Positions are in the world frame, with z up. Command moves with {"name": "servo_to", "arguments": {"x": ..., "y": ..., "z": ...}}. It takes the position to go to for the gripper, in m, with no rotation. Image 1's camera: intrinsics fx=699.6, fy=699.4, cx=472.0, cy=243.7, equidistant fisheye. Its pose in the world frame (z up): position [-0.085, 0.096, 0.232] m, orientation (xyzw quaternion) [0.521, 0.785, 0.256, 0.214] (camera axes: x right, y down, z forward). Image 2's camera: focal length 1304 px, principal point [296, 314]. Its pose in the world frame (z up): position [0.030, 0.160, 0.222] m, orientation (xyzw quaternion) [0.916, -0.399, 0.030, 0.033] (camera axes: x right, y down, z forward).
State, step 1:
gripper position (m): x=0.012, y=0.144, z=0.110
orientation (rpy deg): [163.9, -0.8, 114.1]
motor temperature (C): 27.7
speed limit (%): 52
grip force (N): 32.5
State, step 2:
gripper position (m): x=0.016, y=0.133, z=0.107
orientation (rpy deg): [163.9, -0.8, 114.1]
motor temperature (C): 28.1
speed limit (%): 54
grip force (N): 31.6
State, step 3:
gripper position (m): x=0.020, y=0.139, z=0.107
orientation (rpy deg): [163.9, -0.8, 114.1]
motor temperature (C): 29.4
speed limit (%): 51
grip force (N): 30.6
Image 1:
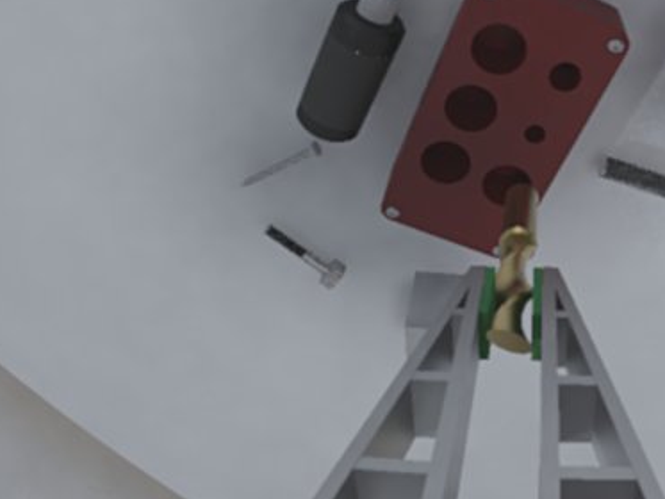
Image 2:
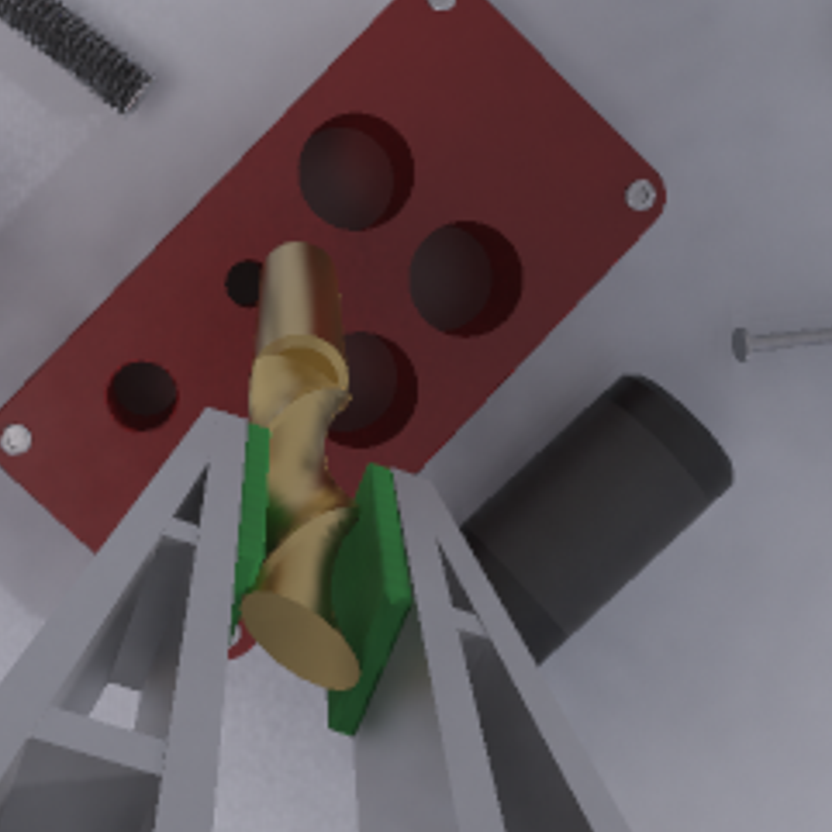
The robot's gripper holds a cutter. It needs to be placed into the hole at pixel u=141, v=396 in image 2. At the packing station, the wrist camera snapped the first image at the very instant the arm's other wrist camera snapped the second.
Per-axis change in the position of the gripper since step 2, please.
x=0.004, y=0.006, z=0.000
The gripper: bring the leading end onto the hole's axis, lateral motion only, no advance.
{"name": "servo_to", "arguments": {"x": -0.011, "y": 0.142, "z": 0.107}}
